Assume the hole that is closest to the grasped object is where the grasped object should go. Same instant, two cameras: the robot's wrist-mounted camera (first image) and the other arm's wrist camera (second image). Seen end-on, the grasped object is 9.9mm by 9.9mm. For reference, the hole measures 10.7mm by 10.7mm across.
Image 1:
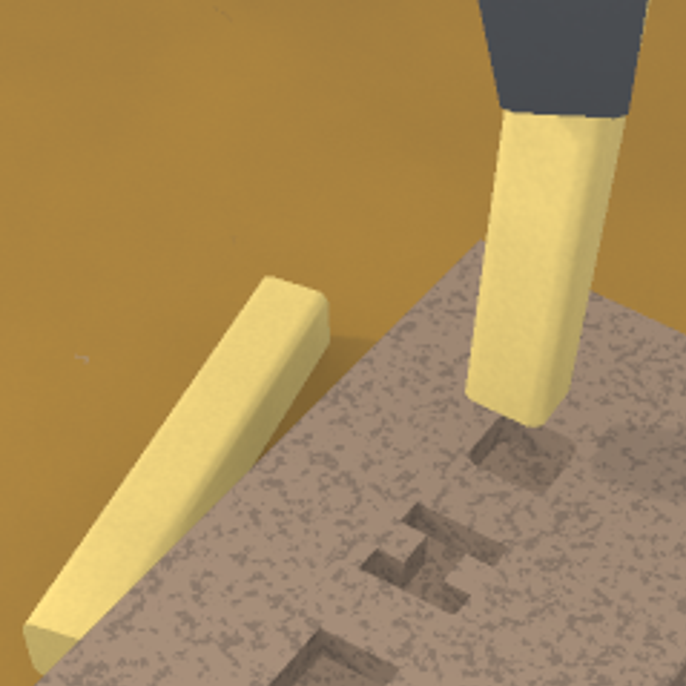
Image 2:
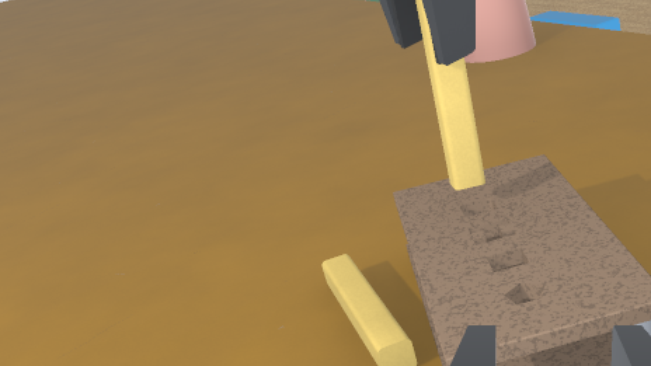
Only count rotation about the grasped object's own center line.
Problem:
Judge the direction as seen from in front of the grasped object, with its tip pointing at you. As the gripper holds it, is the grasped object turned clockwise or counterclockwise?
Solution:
counterclockwise

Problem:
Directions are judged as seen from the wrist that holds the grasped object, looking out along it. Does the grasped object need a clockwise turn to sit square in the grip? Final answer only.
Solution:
no

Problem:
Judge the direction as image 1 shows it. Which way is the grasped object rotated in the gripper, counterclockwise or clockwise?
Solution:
clockwise

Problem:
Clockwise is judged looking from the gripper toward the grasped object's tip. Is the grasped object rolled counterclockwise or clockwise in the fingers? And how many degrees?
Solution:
25° clockwise
